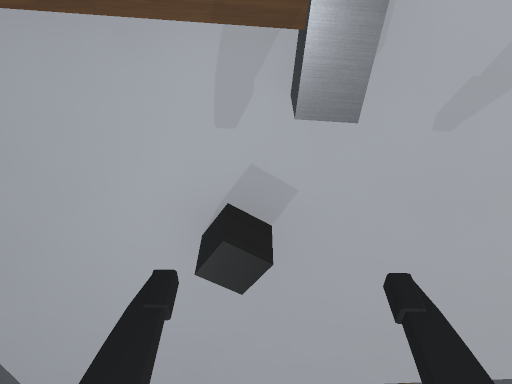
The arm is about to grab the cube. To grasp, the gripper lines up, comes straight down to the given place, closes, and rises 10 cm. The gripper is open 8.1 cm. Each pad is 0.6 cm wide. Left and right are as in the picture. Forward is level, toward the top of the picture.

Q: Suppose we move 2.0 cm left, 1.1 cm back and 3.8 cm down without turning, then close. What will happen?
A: It slips out as the fingers close.
